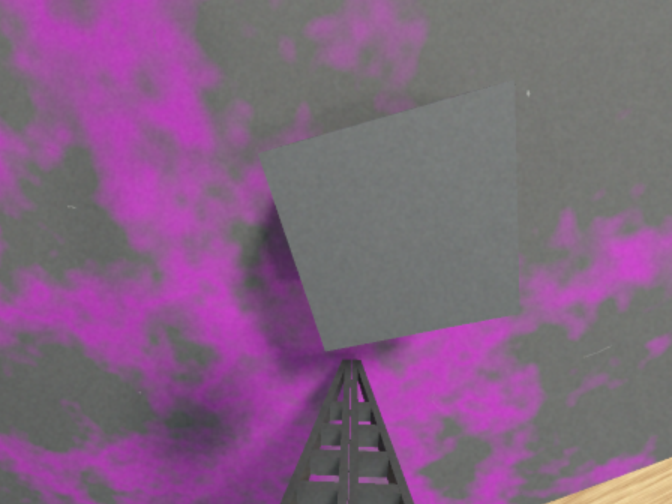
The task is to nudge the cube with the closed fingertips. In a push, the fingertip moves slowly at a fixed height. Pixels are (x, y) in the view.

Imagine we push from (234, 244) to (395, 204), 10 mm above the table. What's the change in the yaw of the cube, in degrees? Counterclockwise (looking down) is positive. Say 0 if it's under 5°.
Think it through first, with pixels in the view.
In the view, it goes mostly right.
The center of mass is at (392, 215). Projected to the push's height, it's at (388, 205).
The push's line passes through the center of mass.
Pushing right, through the center of mass, slides it with almost no turn.
Answer: 0
